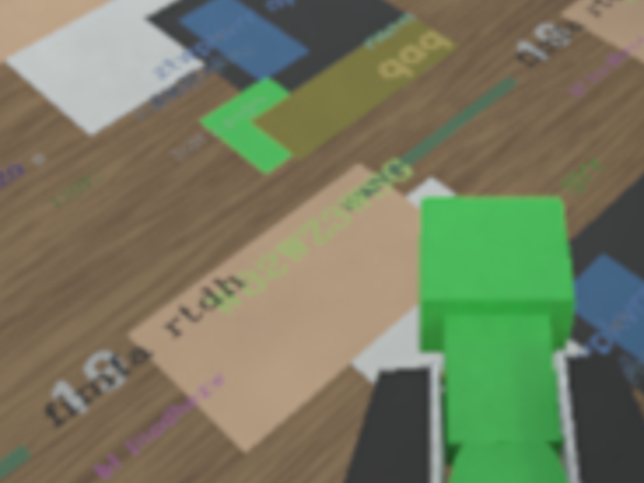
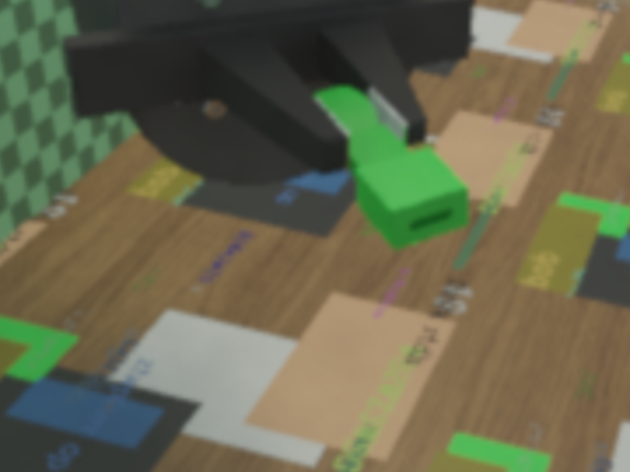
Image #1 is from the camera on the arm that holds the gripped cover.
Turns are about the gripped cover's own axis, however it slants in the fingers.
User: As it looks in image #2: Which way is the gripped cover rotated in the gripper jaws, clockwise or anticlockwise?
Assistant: Anticlockwise
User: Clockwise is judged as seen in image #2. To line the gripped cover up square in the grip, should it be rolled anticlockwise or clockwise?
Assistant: Clockwise
